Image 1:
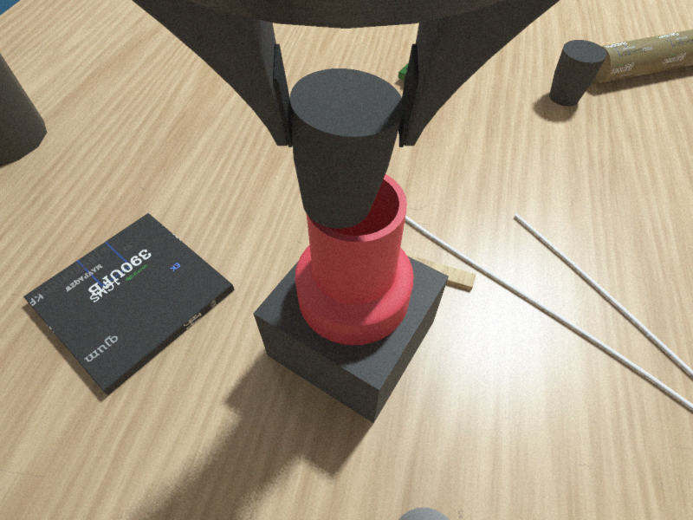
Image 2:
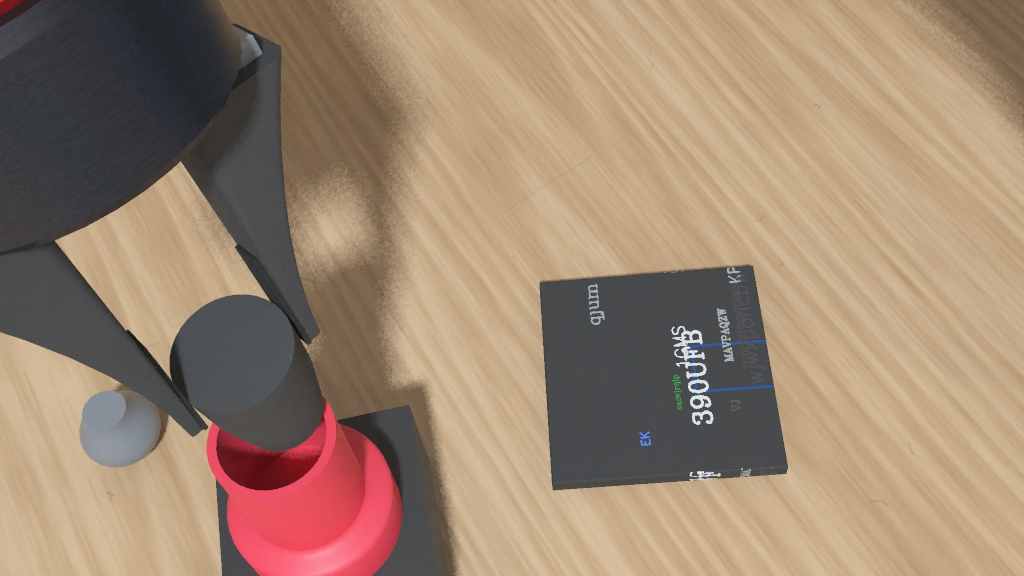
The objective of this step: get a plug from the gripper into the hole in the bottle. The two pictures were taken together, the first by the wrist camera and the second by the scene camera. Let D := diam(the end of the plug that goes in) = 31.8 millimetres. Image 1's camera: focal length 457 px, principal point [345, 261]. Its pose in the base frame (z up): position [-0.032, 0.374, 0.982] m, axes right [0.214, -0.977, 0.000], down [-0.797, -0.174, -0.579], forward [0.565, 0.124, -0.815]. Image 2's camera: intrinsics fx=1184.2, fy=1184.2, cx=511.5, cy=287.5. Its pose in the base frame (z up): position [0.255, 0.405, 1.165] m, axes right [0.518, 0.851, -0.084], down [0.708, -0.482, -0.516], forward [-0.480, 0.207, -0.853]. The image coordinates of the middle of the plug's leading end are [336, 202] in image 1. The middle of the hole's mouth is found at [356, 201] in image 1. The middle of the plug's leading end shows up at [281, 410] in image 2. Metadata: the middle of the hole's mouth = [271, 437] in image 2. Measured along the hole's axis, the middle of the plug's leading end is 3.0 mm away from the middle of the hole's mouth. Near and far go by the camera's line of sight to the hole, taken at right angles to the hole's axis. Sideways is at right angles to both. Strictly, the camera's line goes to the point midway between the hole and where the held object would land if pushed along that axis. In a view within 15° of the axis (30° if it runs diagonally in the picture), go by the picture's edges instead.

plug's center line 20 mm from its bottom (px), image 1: [341, 160]
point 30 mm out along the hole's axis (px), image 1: [357, 138]
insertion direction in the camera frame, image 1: [0.00, 0.58, 0.82]
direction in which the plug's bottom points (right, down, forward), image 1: [-0.09, 0.60, 0.80]
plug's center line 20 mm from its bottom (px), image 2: [259, 385]
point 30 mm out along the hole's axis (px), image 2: [242, 392]
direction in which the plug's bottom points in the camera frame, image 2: [0.13, 0.44, 0.89]
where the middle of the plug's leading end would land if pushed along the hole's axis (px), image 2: [284, 414]
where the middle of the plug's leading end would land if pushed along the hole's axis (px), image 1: [336, 208]
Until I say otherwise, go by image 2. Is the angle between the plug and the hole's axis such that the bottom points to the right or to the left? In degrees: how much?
5 degrees right
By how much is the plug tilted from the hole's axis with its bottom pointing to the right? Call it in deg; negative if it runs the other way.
5
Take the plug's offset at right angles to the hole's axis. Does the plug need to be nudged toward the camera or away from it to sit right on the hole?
Toward it
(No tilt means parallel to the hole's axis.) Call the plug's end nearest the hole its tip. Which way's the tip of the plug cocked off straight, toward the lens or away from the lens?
Away
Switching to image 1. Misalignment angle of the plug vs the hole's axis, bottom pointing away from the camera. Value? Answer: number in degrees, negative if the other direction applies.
-2
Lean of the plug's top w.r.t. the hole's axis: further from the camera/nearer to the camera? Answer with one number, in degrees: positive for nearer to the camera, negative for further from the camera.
-2
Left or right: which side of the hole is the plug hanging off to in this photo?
left
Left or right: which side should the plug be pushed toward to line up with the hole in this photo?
right
